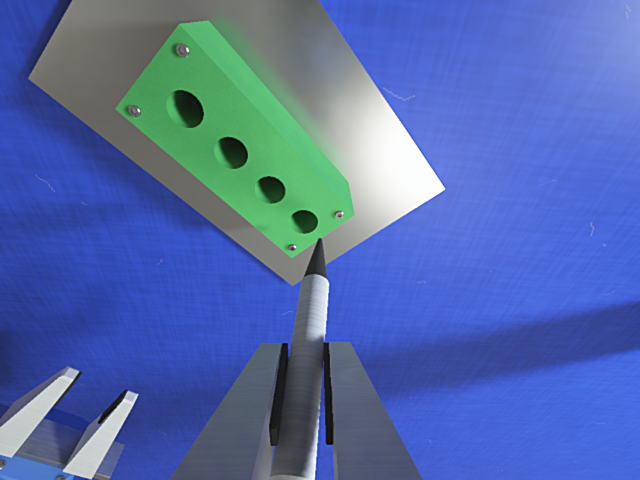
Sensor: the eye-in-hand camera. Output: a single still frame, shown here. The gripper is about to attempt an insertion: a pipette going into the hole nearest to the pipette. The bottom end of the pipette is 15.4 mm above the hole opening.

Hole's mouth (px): (303, 222)
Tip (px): (320, 239)
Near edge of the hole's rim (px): (303, 209)
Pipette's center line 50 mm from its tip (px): (308, 336)
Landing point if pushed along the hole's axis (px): (319, 221)
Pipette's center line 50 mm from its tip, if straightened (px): (321, 328)

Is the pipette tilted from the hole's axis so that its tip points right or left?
Right

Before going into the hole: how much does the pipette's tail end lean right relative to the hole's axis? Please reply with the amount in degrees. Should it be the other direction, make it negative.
-5

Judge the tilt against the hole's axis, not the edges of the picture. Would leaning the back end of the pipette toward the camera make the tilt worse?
No

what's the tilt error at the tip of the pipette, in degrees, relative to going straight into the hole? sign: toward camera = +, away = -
+5°
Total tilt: 7°
